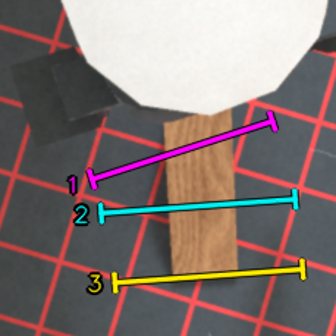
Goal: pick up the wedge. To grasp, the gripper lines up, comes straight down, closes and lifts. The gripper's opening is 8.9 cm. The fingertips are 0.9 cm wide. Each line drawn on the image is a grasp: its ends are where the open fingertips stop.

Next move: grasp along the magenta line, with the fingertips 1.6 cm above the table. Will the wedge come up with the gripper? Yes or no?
Yes
